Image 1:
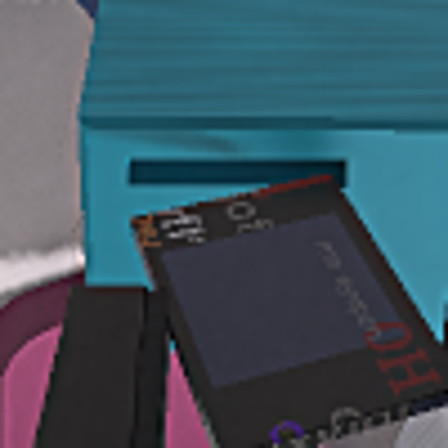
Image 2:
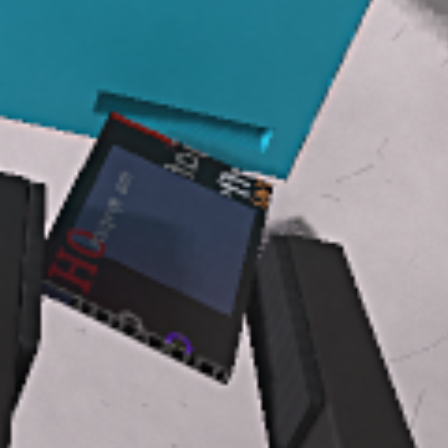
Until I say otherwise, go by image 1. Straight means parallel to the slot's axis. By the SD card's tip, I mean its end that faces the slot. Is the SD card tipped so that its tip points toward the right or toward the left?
Its tip points toward the left.
